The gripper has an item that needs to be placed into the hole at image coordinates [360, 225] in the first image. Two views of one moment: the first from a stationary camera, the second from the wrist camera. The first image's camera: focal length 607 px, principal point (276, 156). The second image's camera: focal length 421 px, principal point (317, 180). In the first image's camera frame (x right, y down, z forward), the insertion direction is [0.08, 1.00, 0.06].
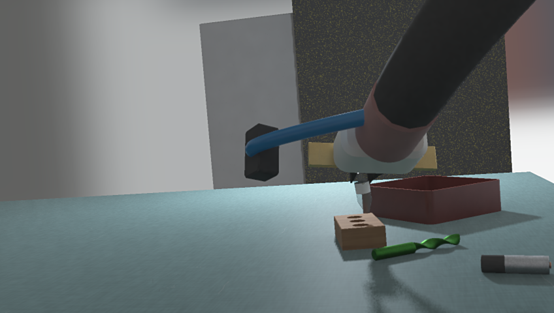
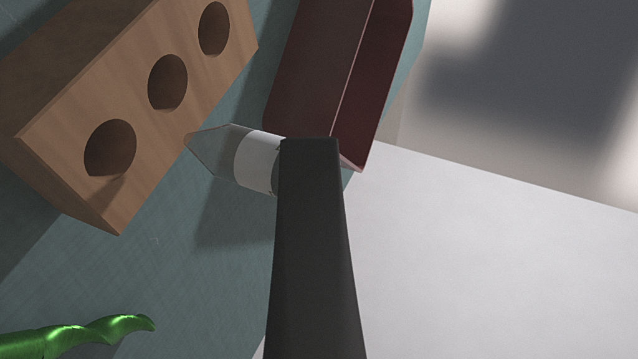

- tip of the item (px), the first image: (367, 213)
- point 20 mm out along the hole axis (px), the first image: (359, 205)
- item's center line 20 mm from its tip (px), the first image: (363, 194)
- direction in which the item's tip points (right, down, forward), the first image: [0.20, 0.97, 0.11]
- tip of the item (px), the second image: (188, 139)
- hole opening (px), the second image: (112, 151)
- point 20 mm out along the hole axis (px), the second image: (176, 173)
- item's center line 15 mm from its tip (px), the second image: (229, 152)
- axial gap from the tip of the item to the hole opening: 9 mm
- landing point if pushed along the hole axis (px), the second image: (162, 131)
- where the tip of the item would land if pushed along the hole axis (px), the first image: (367, 221)
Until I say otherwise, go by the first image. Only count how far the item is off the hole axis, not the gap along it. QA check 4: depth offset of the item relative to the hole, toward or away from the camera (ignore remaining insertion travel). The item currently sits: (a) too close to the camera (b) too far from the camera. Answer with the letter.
b
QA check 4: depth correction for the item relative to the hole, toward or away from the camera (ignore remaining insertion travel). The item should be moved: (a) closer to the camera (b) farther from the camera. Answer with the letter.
a
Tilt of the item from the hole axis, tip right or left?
right
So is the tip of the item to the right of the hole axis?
yes
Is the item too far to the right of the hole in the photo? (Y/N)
Y
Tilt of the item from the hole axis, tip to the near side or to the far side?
far side
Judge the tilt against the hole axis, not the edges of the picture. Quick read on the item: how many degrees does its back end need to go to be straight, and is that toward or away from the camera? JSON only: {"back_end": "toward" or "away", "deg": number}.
{"back_end": "away", "deg": 4}
